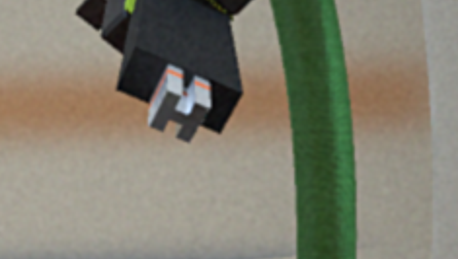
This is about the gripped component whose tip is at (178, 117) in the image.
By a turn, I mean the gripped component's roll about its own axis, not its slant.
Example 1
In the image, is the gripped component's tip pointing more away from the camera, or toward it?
toward
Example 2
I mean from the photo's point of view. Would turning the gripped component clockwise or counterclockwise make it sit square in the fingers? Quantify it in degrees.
clockwise, 19°
